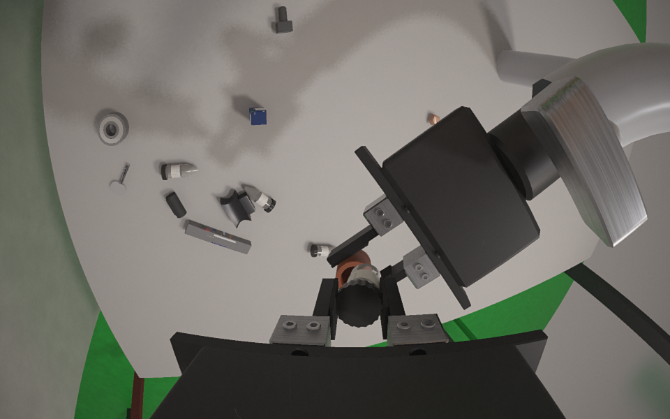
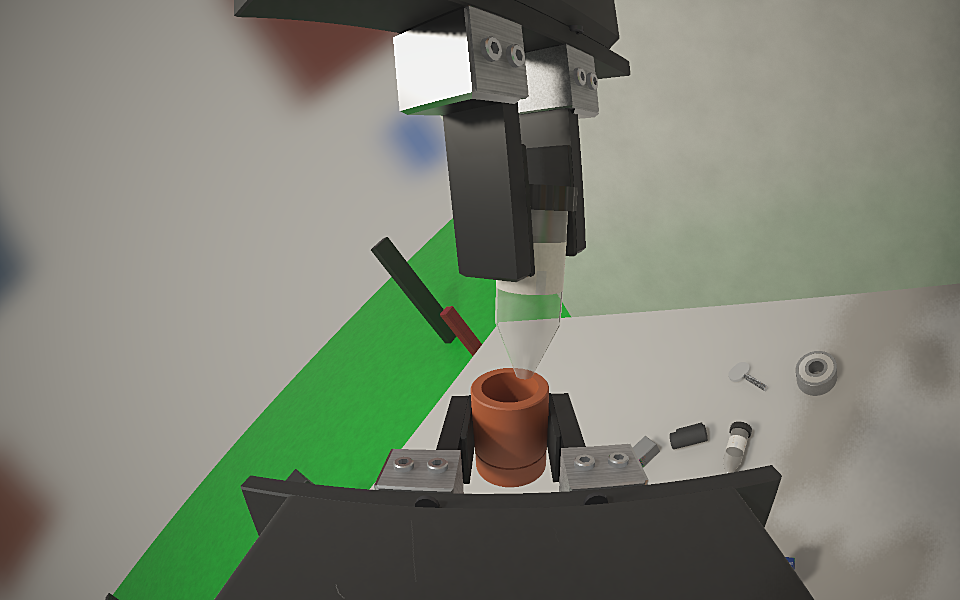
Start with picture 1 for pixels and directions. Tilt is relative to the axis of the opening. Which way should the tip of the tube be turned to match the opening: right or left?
Left

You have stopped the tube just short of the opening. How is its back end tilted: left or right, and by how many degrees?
Left, 7°

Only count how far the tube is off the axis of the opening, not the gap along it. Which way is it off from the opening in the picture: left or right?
Right

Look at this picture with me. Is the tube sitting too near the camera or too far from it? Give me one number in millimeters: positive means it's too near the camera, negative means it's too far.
+9.8 mm
